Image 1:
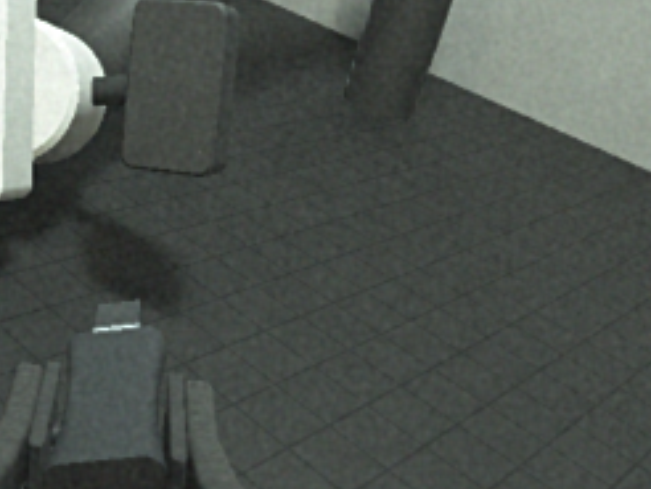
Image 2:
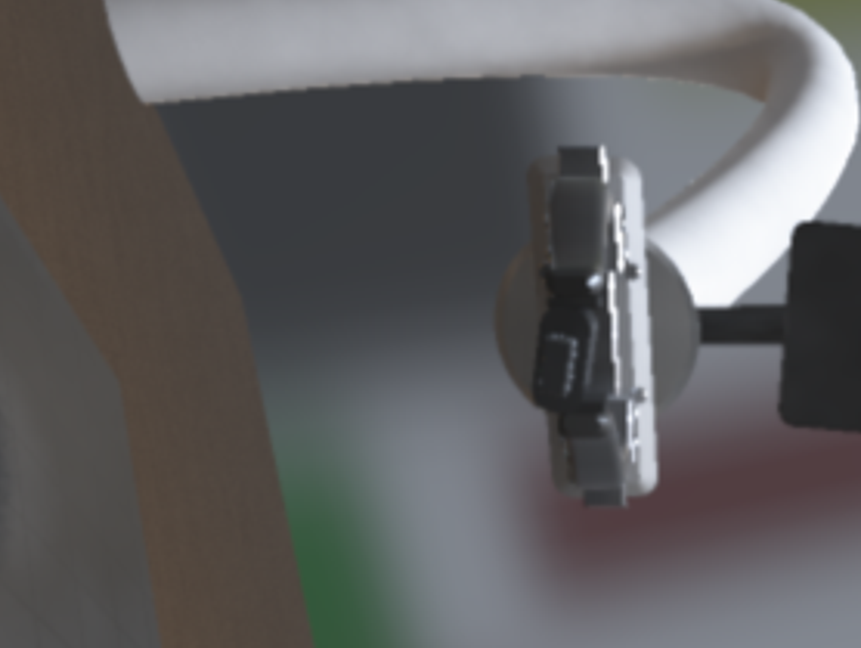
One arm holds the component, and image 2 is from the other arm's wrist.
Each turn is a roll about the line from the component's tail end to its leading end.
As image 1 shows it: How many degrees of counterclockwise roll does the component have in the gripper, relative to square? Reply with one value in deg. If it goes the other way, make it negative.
12

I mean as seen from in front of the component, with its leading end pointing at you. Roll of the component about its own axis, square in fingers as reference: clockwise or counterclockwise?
clockwise

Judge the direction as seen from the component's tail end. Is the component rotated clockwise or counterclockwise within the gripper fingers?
counterclockwise

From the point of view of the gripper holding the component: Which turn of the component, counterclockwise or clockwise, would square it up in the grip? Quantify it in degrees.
12 degrees clockwise
